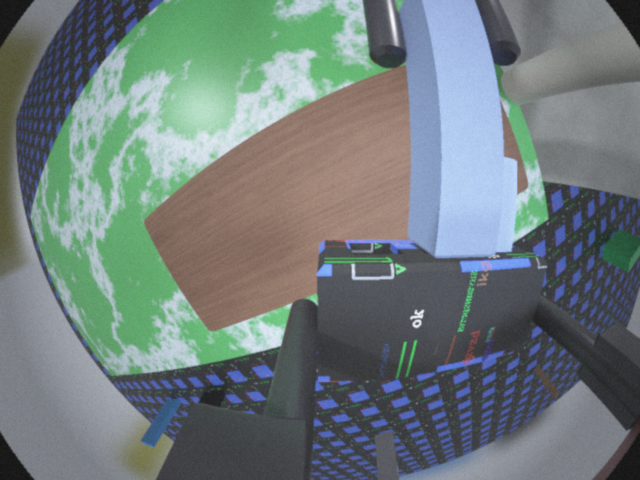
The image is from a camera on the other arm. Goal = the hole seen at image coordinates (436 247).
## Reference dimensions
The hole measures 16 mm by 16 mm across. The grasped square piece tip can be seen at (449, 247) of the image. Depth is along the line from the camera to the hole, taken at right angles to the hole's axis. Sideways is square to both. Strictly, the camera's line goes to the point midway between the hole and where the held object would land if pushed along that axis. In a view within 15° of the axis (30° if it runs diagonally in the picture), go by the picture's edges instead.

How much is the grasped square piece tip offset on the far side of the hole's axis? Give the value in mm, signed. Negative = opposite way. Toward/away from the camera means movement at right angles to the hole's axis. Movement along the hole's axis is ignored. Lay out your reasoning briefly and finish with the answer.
Tip at (449, 247), hole at (436, 247)
Gap along the axis ≈ 6.5 mm
Pushed straight in, it lands at (445, 274)
Its miss has a component of 24.8 px toward the camera
Scale that way ≈ 0.84 px/mm
Offset = 24.8 / 0.84 = 29.5 mm
Answer: -29.5
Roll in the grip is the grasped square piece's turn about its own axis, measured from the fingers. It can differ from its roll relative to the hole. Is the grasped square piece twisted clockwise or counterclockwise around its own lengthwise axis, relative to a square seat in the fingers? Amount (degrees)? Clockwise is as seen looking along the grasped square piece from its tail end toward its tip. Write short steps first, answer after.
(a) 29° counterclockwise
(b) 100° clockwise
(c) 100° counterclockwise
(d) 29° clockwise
Across its tip, its midline runs from (422, 248) to (472, 247)
Square in the fingers, that would run from (419, 244) to (478, 251)
So it's rolled about 29° counterclockwise
Answer: a
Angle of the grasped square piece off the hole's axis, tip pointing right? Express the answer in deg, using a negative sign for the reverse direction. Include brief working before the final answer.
Tip at (449, 247)
50 mm back along its center line: (444, 44)
If it were straight, that would be at (440, 47)
The difference has a component of 4.5 px right
At about 3.89 px/mm, that's 4.5 / 3.89 = 1.2 mm
Its tail end leans asin(1.2 / 50) = 1° that way, so its tip points left
Answer: -1
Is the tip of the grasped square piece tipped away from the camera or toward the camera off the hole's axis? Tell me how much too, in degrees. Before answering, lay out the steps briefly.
If it were straight, the grasped square piece would be seen about 78° from end-on
It's seen about 77° from end-on
Its tail end leans 78 - 77 = 1° toward the camera, so its tip points away from the camera
Answer: away, 1°
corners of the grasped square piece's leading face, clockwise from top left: (410, 240), (458, 240), (490, 256), (436, 258)
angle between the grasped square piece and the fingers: 4°
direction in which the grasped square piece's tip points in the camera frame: [0.00, 0.97, 0.24]
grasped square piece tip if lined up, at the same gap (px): (438, 229)
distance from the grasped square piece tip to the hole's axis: 29.7 mm
